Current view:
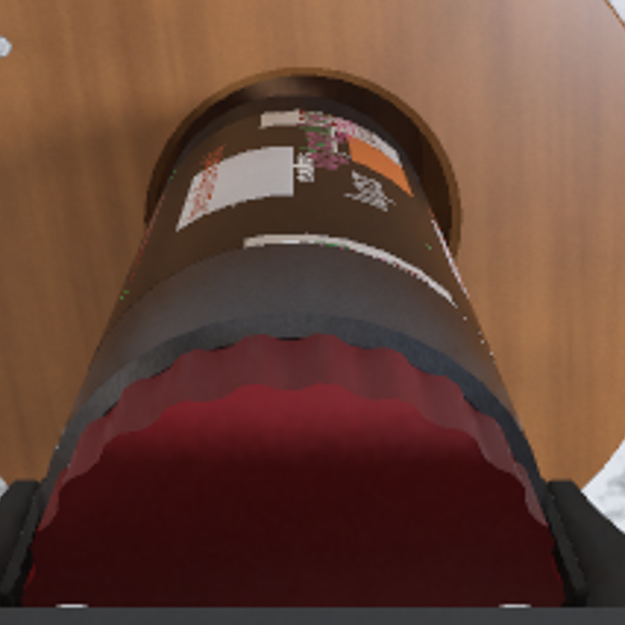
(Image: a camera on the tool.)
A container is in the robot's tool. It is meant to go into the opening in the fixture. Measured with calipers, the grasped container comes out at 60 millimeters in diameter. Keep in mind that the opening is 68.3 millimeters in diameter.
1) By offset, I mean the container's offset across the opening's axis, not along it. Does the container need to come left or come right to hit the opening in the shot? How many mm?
Right, 2 mm
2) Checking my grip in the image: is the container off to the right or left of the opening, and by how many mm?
Left, 2 mm
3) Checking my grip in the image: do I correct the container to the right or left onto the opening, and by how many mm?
Right, 2 mm
